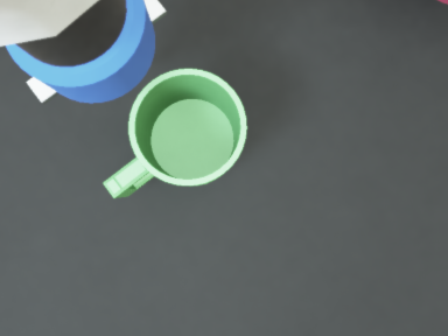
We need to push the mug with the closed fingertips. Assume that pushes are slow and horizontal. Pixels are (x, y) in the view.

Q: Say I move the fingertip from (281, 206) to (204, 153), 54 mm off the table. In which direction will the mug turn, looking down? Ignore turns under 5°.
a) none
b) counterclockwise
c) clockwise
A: a
